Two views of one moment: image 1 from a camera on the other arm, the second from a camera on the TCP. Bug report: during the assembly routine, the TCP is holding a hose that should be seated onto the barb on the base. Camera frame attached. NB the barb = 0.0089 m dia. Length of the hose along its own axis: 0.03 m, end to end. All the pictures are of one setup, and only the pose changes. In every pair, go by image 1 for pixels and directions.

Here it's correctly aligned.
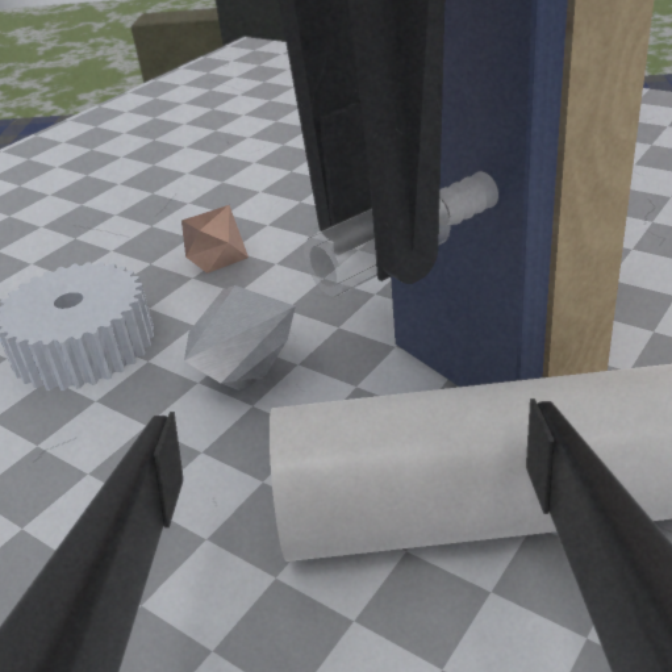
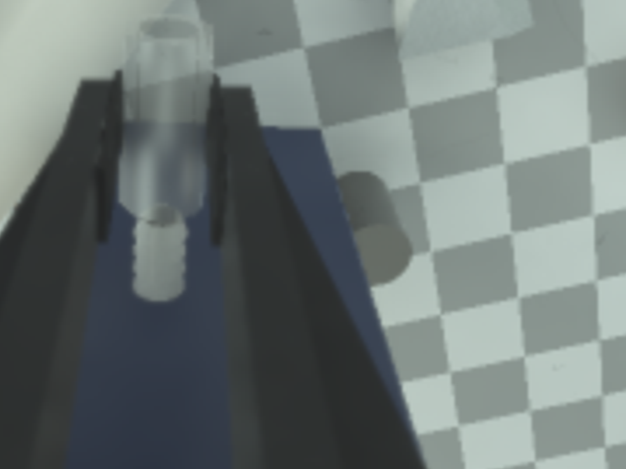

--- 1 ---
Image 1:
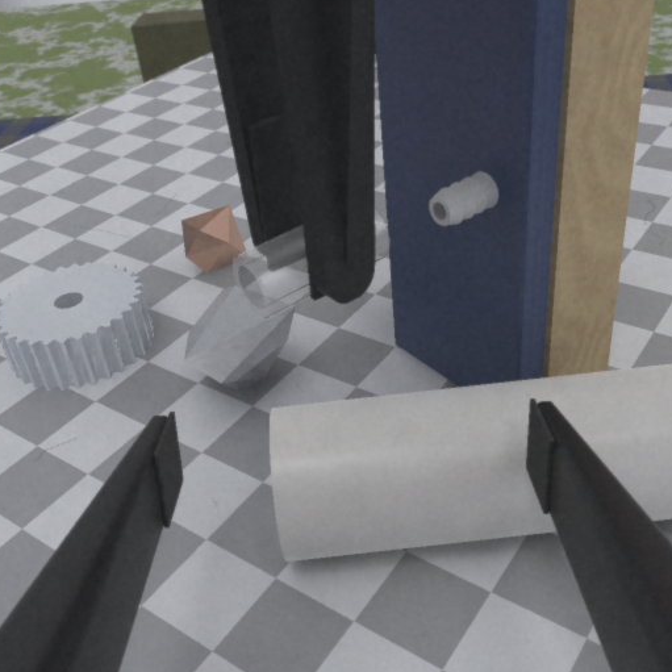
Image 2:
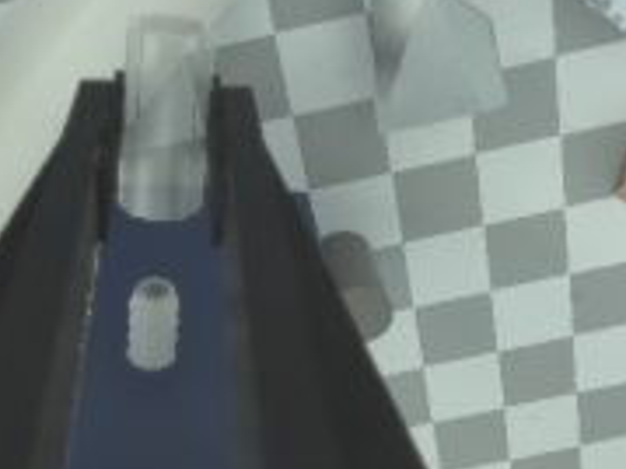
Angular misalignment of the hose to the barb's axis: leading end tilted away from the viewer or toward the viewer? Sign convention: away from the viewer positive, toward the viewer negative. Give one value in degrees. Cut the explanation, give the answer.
-2
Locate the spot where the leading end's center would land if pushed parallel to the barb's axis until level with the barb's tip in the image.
[439, 196]

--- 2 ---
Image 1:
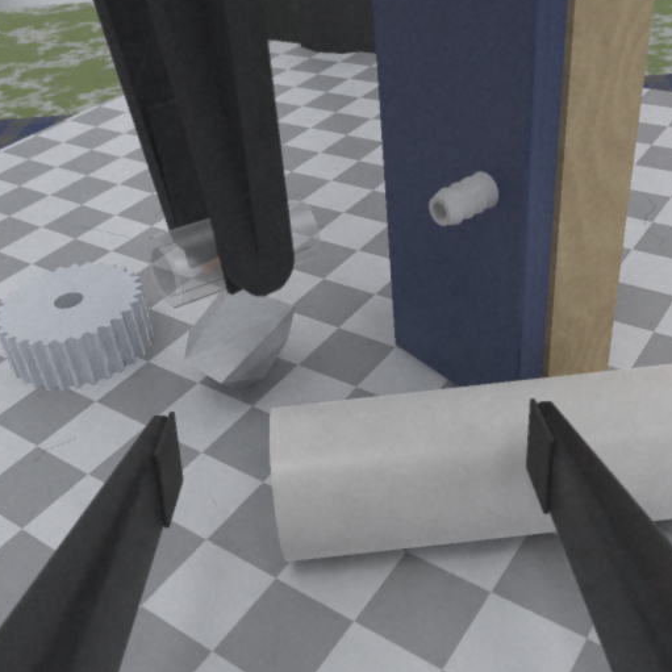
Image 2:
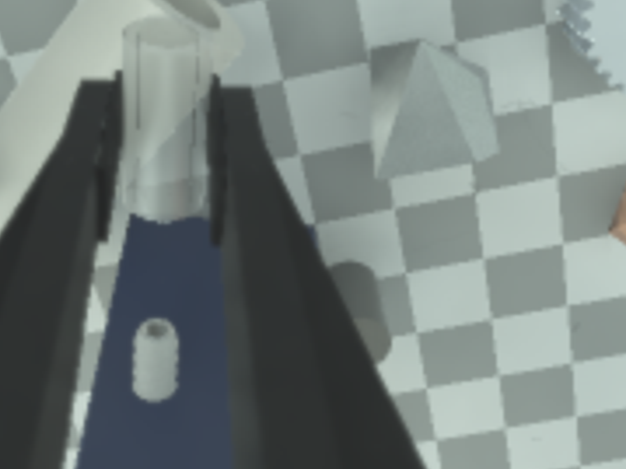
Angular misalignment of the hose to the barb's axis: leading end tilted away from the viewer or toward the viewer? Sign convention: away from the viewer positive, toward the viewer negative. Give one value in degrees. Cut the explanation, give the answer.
3
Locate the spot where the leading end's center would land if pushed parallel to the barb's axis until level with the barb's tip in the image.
[435, 166]
